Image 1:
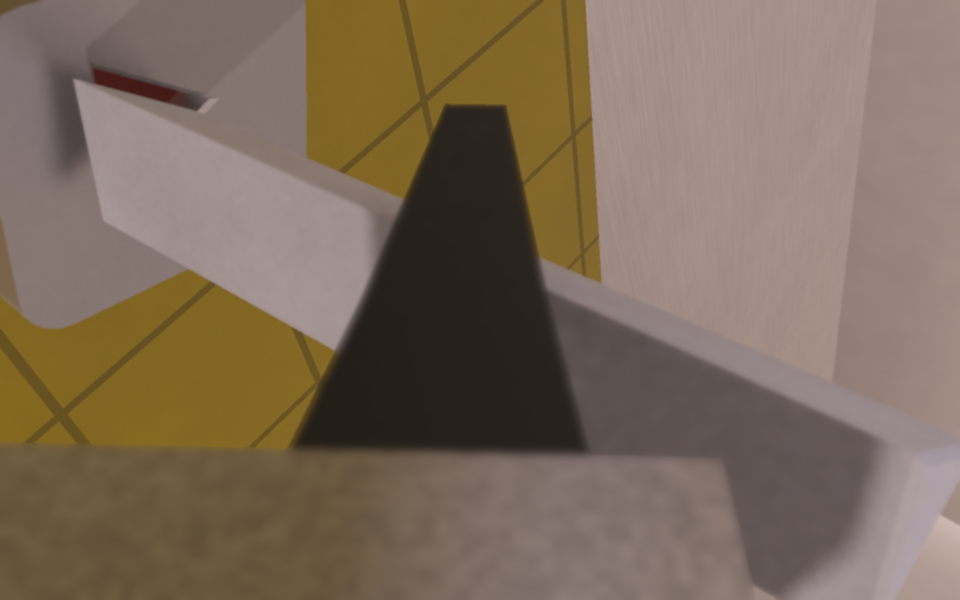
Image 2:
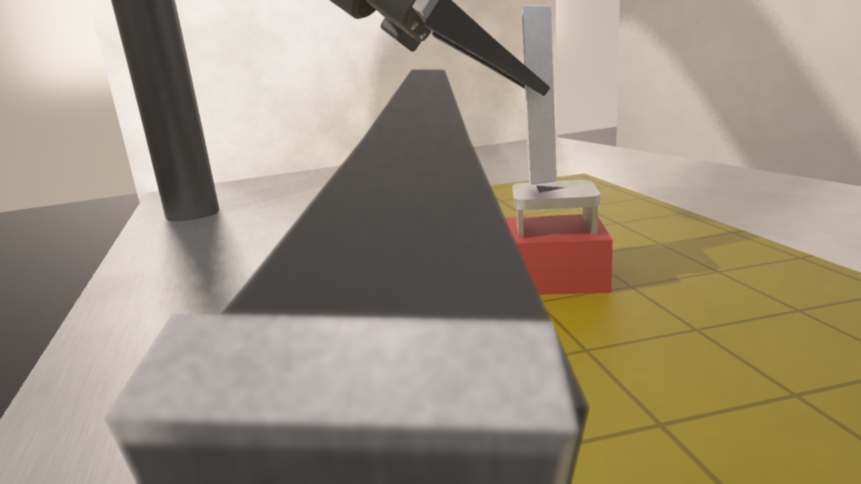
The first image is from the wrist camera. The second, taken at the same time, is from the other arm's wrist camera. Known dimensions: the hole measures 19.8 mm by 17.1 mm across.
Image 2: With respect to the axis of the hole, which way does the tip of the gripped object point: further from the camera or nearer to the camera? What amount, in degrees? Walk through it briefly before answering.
If it were straight, the gripped object would be seen about 77° from end-on
It's seen about 84° from end-on
Its back end leans 84 - 77 = 7° further from the camera, so its tip points nearer to the camera
Answer: 7° nearer

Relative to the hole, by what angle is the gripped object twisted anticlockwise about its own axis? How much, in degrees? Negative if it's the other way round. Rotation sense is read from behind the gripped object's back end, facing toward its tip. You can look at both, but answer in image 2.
0

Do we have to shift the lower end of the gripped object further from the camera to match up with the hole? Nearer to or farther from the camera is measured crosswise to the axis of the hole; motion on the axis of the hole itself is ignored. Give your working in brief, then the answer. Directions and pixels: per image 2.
Image 2: tip at [538, 182], hole at [547, 188]
Image 1: tip at [124, 136], hole at [142, 126]
Let g be the gap along the axis, d the offset away from image 2's camera, and s the offset to the right in image 2
s ≈ -5.2 mm
In image 2 it looks 3.7 mm out along the axis: 0.97 g + 0.23 d = 3.7
In image 1 it looks 2.4 mm across the axis (down is positive): -0.76 d - 0.65 s = 2.4
Solving: g = 3.5 mm, d = 1.3 mm
Answer: No

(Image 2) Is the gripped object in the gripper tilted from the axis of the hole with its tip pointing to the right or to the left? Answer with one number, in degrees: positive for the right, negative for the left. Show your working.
Tip at [538, 182]
50 mm back along its center line: [535, 100]
If it were straight, that would be at [537, 100]
The difference has a component of 1.6 px to the left
At about 1.69 px/mm, that's 1.6 / 1.69 = 0.9 mm
Its back end leans asin(0.9 / 50) = 1° that way, so its tip points to the right
Answer: 1

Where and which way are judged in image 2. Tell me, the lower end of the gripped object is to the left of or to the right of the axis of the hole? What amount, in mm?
5.2 mm left
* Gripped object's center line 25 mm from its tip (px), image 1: [250, 196]
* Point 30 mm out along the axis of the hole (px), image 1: [296, 219]
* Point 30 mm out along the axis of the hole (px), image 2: [546, 140]
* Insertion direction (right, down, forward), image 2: [0.08, 0.95, 0.31]
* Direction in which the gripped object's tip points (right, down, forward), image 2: [0.08, 0.98, 0.20]
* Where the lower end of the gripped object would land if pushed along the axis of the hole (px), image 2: [538, 188]
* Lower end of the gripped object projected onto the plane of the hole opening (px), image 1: [107, 126]

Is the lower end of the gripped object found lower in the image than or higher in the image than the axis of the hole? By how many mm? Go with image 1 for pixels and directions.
2.4 mm lower
